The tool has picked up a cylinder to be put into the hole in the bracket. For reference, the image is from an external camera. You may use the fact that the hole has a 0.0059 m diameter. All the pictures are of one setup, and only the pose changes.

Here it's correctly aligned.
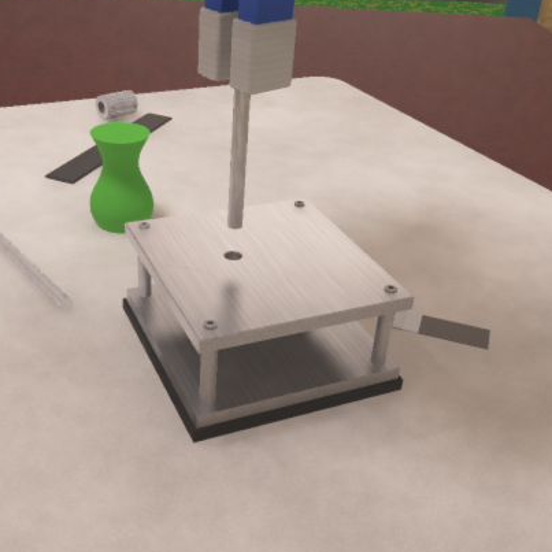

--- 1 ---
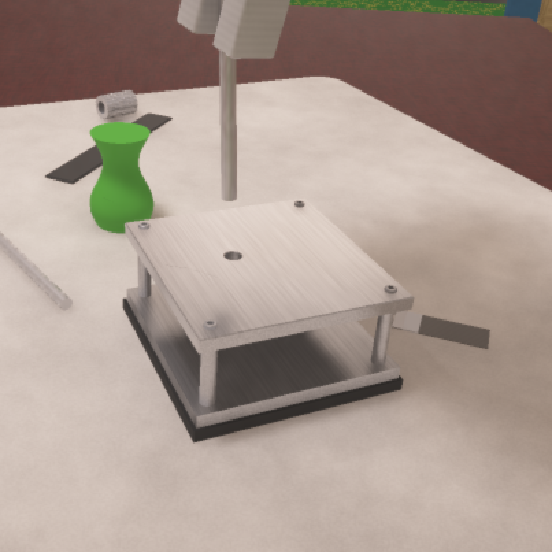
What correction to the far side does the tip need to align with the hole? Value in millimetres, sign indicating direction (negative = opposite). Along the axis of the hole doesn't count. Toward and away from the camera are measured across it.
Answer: 2.2
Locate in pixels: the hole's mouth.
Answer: [233, 255]
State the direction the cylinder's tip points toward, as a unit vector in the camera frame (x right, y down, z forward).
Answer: [-0.01, 0.89, 0.45]

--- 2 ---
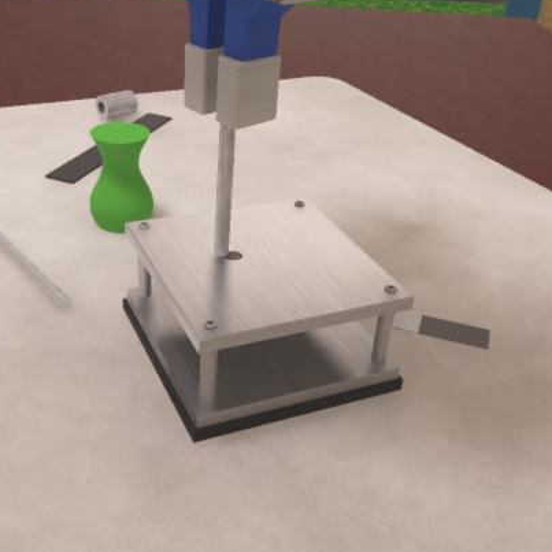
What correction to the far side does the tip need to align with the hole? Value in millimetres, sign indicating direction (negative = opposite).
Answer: 0.6
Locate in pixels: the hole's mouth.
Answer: [233, 255]
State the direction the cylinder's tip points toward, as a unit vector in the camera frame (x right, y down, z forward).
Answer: [-0.07, 0.86, 0.51]

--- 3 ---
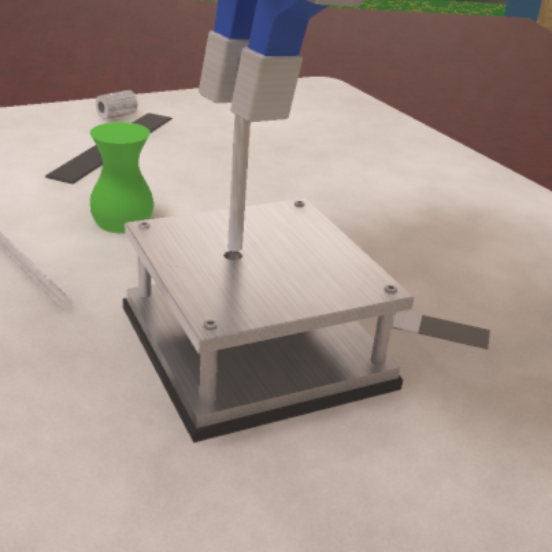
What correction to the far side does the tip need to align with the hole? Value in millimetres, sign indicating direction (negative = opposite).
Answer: -1.1
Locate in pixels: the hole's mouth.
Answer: [233, 255]
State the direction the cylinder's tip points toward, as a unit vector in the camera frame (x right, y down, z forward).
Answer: [-0.07, 0.87, 0.49]

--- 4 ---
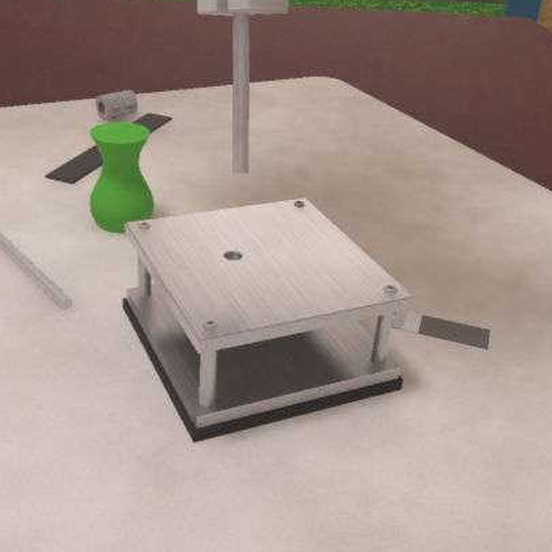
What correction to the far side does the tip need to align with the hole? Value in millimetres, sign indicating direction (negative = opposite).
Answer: -3.6
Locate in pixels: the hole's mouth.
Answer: [233, 255]
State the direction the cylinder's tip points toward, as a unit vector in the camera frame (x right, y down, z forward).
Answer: [-0.01, 0.97, 0.26]
